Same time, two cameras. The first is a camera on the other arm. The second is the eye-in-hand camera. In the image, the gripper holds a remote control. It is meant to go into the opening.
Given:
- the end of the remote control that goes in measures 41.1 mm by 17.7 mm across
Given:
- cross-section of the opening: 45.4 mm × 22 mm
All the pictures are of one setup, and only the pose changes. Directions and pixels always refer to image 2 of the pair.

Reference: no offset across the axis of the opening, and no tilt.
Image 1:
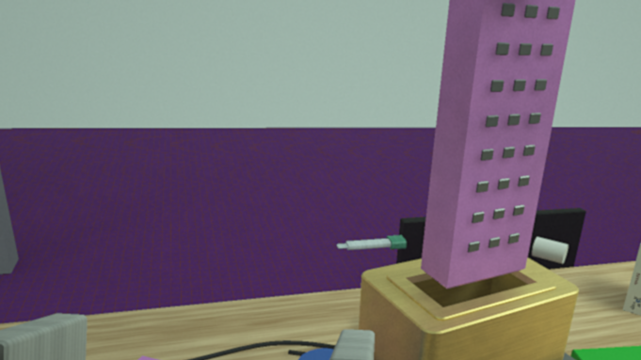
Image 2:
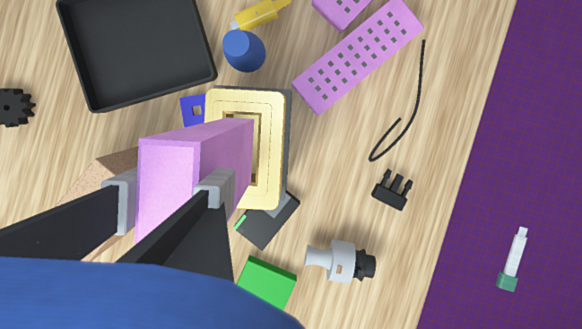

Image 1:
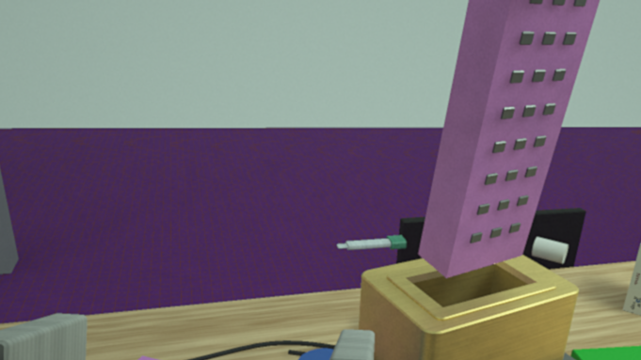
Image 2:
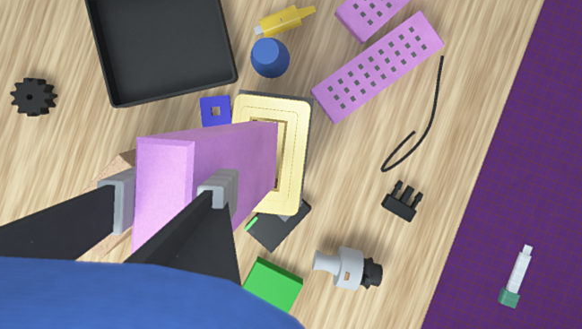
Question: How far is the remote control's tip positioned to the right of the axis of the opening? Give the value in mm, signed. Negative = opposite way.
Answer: 0.3
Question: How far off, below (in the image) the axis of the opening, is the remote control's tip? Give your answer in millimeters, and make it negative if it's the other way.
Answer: -2.6
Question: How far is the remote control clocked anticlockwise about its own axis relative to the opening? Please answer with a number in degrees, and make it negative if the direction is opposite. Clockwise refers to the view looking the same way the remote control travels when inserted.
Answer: 4
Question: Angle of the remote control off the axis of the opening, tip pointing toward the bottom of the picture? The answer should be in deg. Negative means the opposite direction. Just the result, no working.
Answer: 1
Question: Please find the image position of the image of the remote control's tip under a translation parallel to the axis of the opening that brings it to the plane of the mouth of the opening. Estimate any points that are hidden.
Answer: [265, 150]

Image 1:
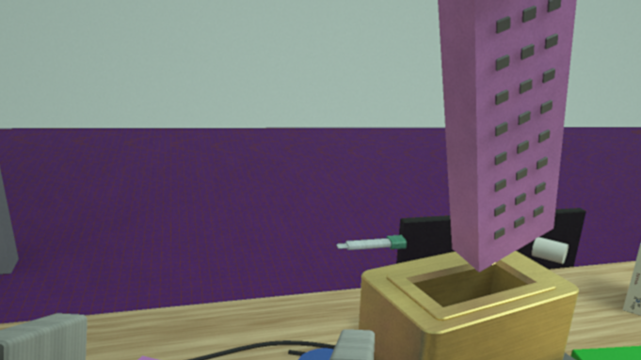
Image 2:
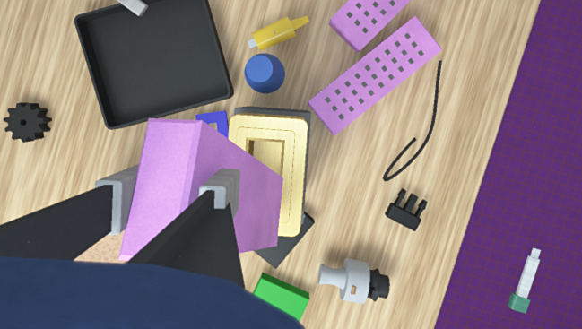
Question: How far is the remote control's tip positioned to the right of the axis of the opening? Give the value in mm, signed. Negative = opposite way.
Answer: 3.7
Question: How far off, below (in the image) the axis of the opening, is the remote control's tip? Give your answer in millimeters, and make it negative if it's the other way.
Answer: 19.6
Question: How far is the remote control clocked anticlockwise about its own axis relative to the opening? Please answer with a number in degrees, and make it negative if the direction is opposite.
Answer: 1
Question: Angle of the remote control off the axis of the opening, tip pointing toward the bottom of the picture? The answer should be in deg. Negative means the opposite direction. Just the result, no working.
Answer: 20
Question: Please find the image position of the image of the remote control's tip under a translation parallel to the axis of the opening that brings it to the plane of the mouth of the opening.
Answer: [268, 204]

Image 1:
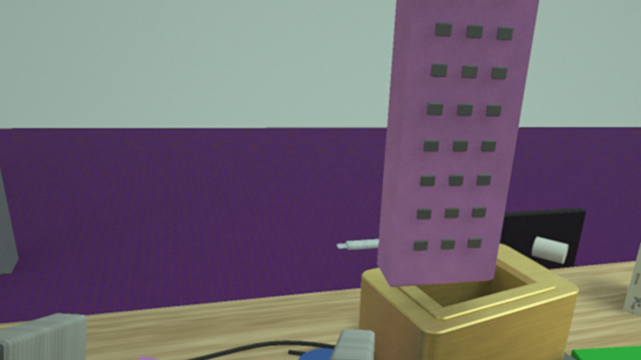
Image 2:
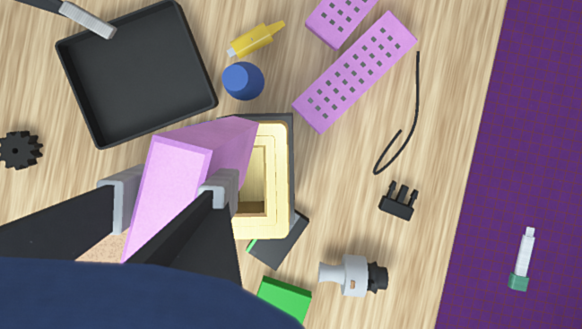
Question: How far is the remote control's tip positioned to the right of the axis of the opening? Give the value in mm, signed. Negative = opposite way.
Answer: -4.3
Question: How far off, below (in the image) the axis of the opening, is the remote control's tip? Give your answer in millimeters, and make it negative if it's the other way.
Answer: -23.2
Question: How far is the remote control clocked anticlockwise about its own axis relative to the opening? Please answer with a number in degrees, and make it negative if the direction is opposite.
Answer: -16
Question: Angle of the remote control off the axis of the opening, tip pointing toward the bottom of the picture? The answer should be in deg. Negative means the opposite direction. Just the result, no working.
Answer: 0
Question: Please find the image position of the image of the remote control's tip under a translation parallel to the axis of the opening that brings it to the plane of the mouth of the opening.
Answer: [240, 147]
